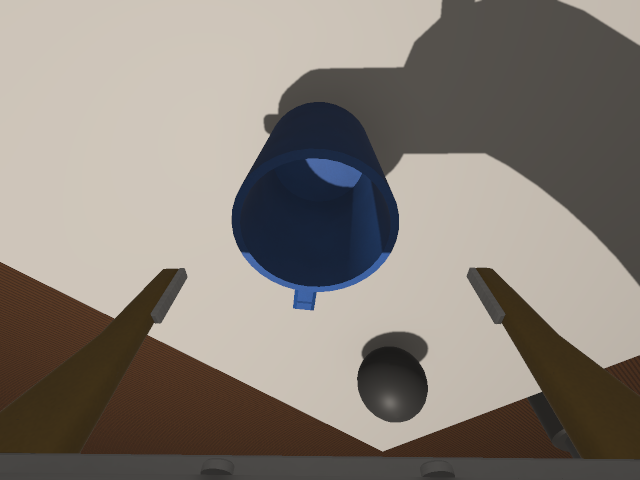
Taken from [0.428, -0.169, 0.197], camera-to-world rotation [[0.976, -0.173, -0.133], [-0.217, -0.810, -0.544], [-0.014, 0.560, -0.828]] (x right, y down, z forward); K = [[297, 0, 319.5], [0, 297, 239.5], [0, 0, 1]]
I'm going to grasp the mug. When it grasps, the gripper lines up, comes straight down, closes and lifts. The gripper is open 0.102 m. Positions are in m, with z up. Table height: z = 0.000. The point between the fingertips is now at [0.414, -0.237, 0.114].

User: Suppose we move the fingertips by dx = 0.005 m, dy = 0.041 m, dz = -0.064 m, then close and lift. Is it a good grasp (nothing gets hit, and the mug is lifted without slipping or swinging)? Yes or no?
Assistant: No
